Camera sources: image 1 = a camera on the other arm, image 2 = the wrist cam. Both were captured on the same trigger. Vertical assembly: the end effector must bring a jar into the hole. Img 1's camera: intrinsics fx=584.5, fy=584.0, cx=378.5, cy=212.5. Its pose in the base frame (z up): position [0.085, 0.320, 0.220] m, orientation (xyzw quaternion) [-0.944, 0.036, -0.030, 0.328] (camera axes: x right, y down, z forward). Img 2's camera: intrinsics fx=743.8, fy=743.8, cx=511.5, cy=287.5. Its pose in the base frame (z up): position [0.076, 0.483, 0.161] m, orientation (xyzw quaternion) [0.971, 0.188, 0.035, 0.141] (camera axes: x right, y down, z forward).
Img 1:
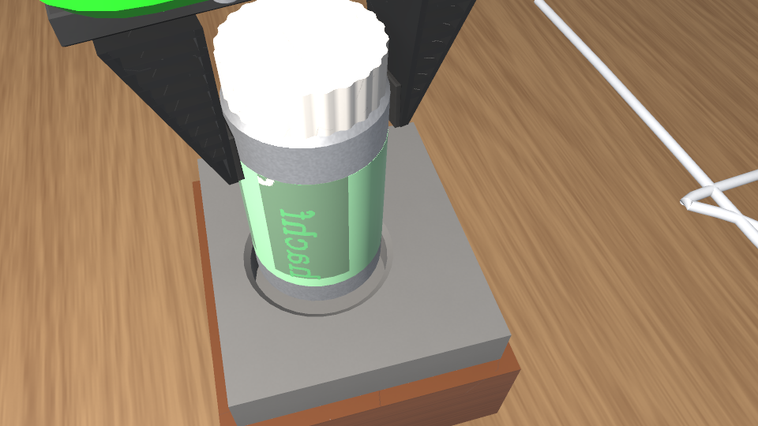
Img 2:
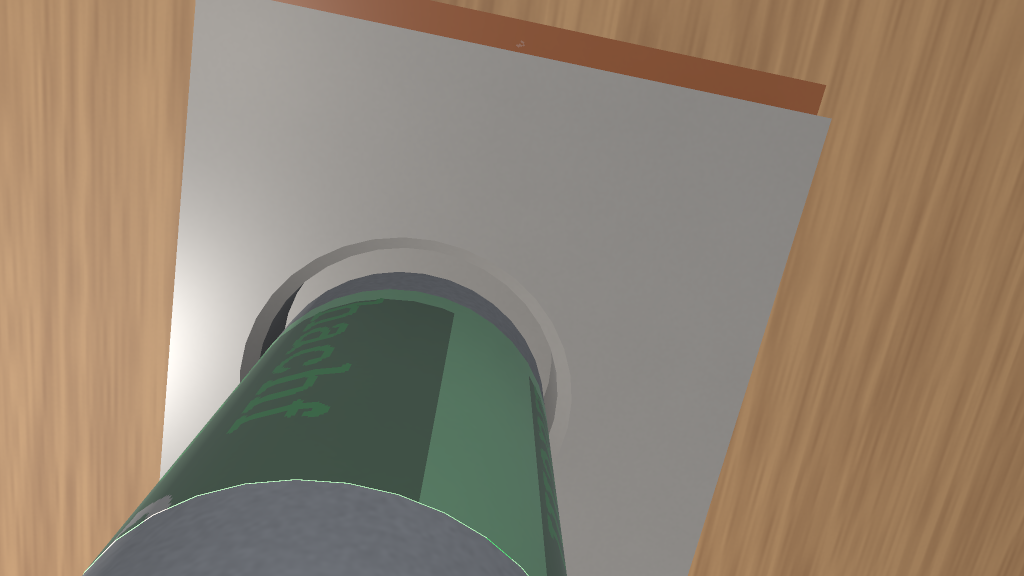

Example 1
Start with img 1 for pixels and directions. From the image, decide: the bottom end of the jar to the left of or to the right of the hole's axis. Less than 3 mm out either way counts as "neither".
neither
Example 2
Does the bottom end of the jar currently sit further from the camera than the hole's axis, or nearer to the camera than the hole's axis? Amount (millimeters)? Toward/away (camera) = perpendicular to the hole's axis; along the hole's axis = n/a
0.0 mm
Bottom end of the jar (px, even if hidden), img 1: [319, 250]
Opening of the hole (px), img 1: [319, 250]
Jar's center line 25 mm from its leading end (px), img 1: [315, 202]
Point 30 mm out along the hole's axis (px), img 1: [314, 192]
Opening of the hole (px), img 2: [406, 399]
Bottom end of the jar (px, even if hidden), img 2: [406, 399]
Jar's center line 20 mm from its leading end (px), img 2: [387, 468]
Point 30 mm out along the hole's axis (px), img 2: [374, 513]
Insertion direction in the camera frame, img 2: [-0.01, -0.29, 0.96]
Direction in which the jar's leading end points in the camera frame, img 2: [-0.01, -0.29, 0.96]
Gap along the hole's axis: 0.2 mm
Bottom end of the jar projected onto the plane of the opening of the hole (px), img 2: [406, 399]
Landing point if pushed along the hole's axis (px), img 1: [319, 250]
